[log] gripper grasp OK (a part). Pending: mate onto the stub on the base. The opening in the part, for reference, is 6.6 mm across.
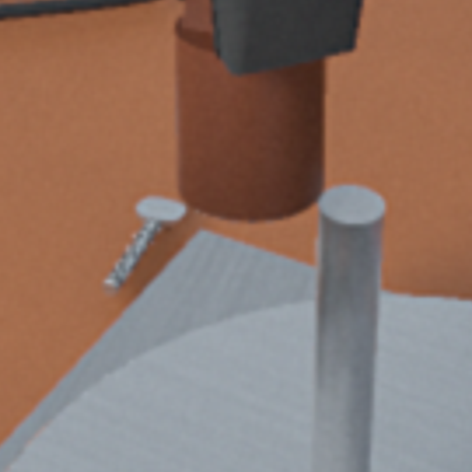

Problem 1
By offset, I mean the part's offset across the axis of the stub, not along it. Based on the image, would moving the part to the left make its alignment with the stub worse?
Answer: Yes
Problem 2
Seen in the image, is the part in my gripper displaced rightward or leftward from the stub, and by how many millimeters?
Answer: Leftward, 9.4 mm
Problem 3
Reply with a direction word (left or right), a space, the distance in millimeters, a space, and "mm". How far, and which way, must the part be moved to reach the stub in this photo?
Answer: right 9.4 mm
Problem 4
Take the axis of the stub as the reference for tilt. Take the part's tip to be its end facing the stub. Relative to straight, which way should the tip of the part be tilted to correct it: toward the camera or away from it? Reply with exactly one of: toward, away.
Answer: away
